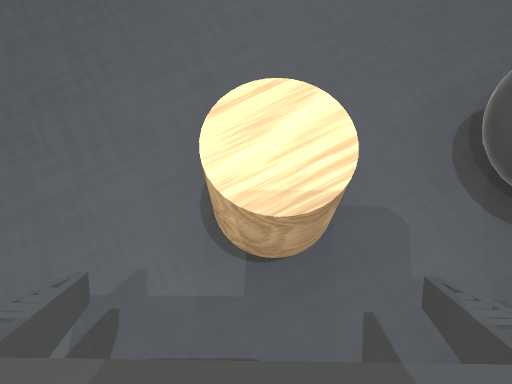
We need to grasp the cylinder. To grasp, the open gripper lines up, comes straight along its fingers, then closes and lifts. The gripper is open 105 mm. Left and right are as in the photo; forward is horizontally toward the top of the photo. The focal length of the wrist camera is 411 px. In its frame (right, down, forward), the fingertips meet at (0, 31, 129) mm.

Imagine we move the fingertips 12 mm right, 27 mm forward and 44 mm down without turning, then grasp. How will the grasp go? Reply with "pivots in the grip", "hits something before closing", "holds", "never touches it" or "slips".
slips

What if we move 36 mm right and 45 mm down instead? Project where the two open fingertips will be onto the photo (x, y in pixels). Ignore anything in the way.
(215, 308) and (468, 311)

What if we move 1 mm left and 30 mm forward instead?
(101, 200) and (406, 204)

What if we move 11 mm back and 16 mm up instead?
(60, 316) and (452, 321)

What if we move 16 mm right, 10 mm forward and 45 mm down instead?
(168, 284) and (415, 288)

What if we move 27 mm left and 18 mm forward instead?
(17, 233) and (333, 237)

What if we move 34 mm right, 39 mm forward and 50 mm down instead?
(215, 222) and (441, 225)

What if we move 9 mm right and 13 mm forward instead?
(123, 246) and (443, 250)
